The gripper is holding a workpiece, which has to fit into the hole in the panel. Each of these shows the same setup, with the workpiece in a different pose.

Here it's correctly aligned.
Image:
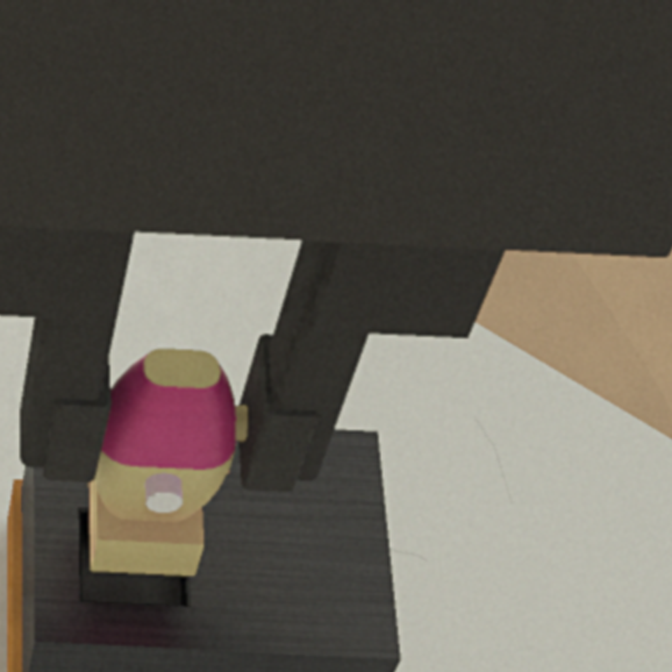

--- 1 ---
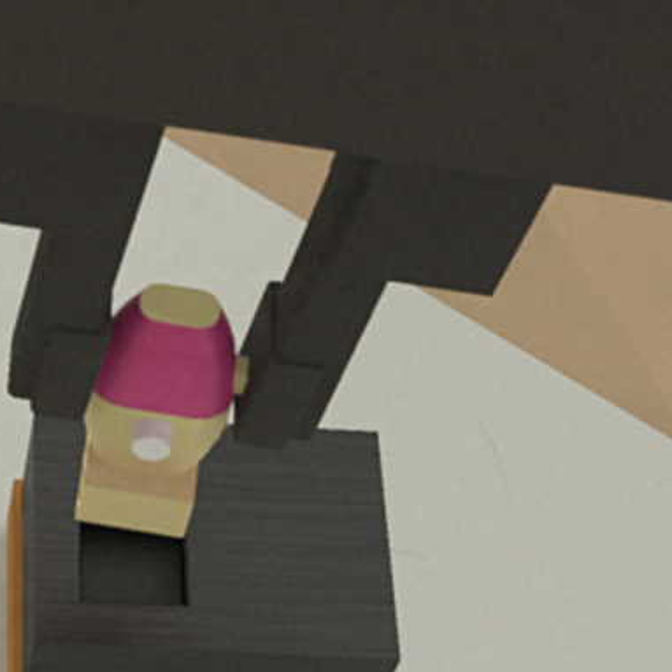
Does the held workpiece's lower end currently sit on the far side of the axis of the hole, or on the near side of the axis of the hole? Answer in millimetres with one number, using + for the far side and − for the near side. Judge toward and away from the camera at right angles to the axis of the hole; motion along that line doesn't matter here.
-4
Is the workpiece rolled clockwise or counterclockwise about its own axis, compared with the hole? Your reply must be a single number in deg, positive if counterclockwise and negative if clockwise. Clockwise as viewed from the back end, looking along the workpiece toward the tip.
-8
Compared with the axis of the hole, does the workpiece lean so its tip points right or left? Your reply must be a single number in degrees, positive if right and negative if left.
0
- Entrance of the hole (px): (134, 556)

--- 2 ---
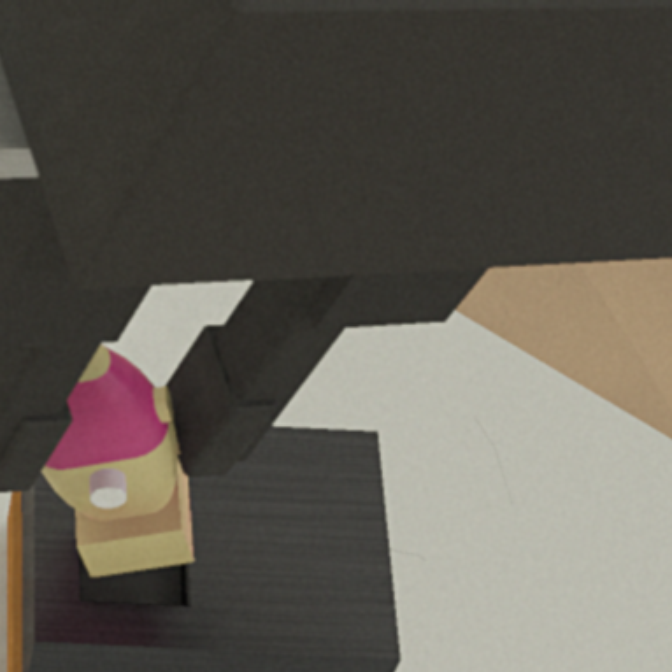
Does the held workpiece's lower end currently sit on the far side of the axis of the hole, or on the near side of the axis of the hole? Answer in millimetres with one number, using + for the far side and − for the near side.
0
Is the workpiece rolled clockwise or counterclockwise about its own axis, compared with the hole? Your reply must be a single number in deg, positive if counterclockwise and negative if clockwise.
1
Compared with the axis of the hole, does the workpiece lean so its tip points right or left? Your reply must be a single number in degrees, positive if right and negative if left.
20
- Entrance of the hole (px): (134, 556)

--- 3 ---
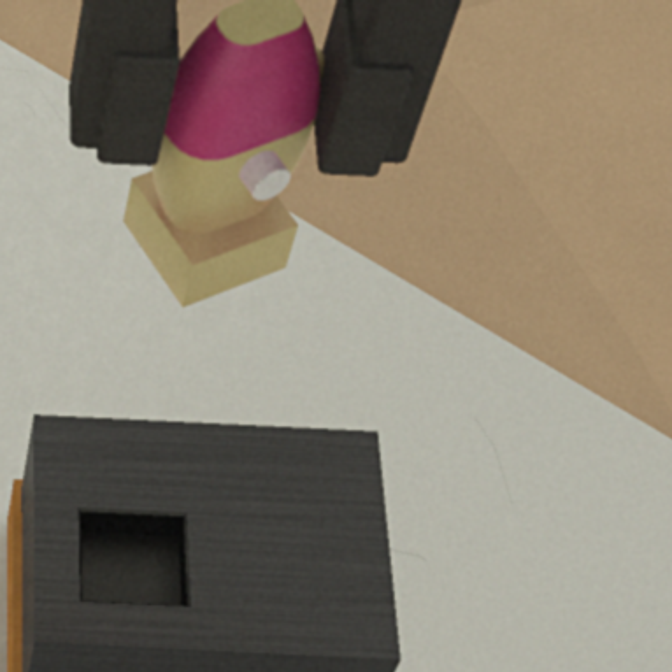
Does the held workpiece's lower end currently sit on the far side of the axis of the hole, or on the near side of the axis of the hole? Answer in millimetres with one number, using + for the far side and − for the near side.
6
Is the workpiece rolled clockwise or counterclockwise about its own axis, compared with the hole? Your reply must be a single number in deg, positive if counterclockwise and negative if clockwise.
28
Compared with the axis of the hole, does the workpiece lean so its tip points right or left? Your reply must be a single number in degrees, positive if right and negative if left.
0
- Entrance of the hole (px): (134, 556)

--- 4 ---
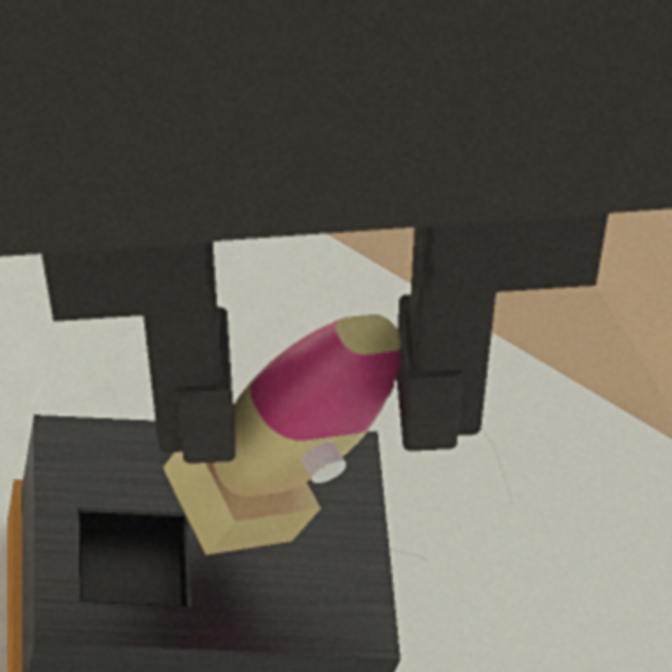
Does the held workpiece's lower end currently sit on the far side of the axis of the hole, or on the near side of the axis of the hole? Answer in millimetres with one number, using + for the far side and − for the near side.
4
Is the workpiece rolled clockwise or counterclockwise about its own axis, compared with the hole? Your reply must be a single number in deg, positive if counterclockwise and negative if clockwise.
23
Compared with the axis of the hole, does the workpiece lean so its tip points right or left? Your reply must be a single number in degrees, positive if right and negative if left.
-16
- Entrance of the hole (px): (134, 556)

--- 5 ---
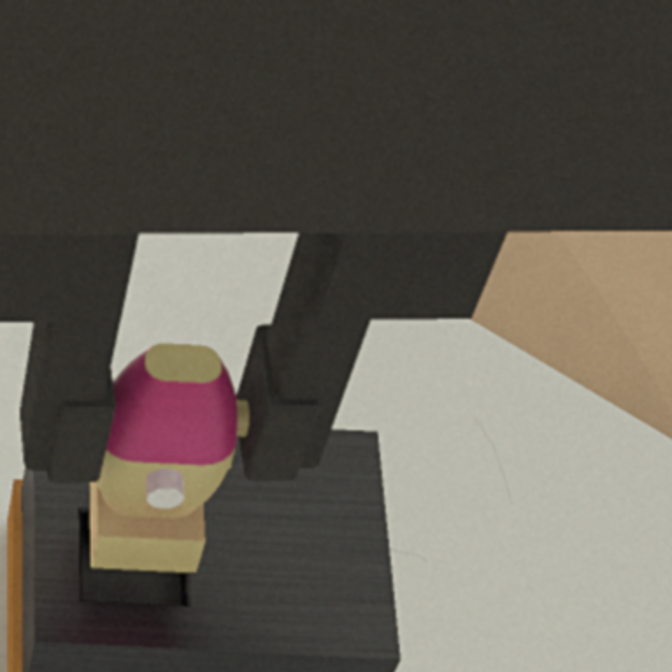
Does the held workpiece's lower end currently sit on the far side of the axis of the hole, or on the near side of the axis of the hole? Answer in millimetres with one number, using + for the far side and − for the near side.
0
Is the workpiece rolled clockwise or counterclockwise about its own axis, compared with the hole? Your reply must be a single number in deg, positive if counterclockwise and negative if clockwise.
0
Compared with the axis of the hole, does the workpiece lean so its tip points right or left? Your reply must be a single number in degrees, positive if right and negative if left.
0
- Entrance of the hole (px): (134, 556)

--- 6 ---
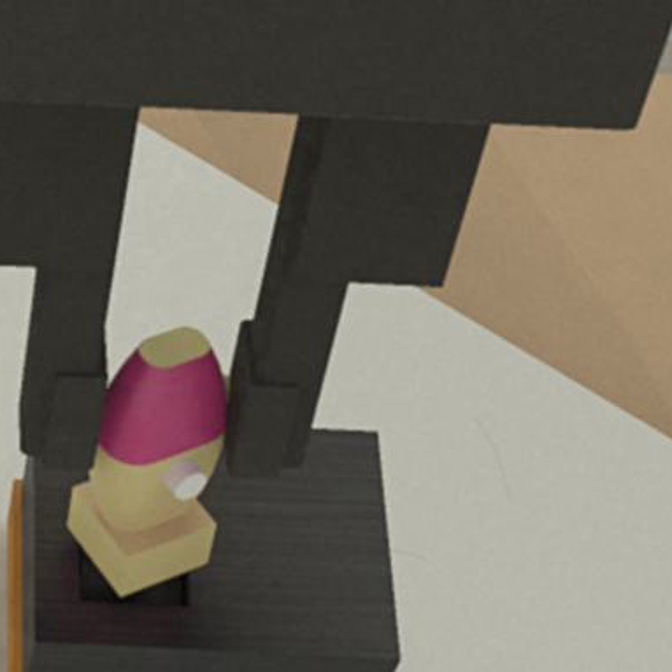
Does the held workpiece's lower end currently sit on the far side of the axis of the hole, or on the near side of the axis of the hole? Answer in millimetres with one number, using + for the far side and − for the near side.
0
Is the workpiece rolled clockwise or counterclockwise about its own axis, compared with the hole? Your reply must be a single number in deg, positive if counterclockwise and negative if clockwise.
29
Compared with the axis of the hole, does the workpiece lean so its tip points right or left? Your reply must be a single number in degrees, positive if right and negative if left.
2
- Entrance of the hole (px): (134, 556)

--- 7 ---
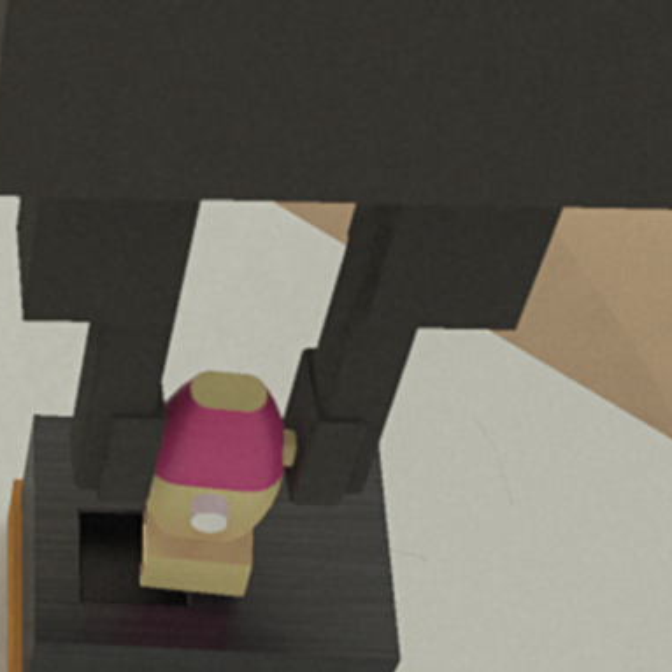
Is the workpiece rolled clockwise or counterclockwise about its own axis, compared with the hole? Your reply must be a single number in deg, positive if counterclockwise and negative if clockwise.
-5
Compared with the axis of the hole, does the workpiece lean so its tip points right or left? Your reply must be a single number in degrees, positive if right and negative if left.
2
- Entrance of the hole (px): (134, 556)
